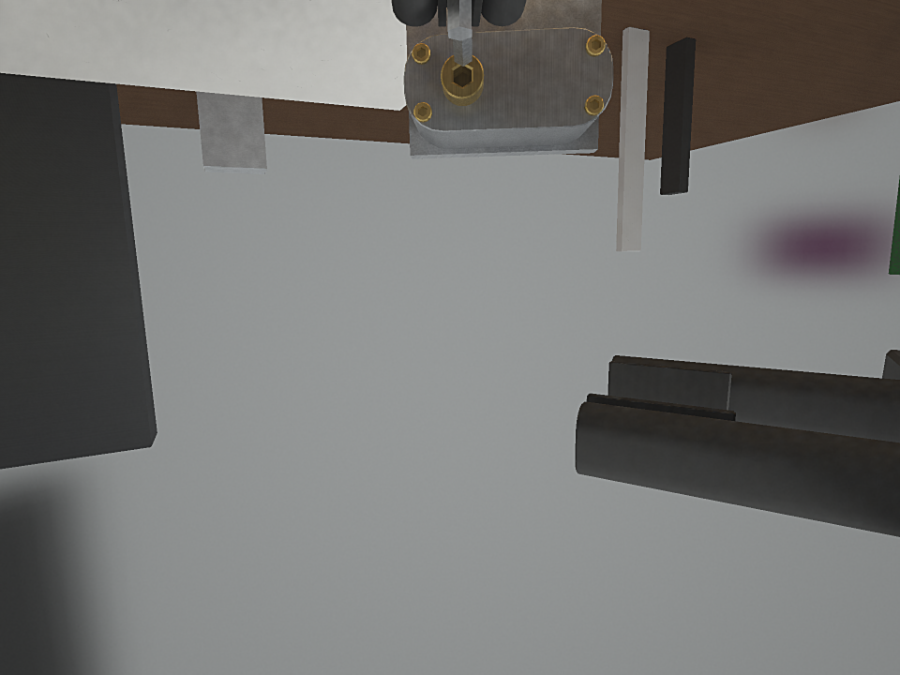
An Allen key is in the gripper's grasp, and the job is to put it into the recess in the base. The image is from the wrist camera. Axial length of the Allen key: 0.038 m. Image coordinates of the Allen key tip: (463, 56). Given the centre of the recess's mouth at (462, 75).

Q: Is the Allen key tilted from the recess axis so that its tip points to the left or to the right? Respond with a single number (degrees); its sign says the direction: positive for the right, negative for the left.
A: 0
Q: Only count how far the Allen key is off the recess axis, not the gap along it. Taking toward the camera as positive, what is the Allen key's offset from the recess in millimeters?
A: -2 mm
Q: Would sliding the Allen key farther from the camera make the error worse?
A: Yes
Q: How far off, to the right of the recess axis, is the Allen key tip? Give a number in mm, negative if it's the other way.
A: 1
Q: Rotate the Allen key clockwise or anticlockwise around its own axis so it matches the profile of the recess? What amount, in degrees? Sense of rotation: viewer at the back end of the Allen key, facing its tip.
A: 0 degrees
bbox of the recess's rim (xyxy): [453, 64, 471, 85]
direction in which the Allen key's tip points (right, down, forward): [0.06, -0.06, 1.00]
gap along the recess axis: 6 mm
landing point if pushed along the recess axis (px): (463, 65)
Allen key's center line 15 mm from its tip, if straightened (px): (461, 31)
